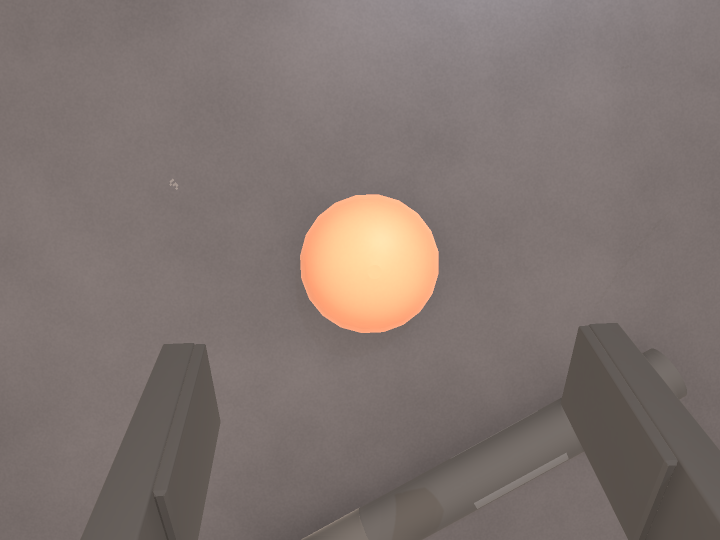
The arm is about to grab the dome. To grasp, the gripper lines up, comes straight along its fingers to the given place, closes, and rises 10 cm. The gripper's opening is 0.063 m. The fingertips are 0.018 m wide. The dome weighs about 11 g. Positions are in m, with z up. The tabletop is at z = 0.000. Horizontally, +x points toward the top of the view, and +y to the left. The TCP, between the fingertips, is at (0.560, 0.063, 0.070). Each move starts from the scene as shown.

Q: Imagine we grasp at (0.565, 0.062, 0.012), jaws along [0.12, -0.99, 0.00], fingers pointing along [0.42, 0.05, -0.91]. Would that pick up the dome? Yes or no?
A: No

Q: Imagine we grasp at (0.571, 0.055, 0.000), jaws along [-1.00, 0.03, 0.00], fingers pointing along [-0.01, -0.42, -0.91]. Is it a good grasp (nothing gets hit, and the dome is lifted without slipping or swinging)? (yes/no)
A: no

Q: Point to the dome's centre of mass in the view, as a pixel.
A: (371, 266)
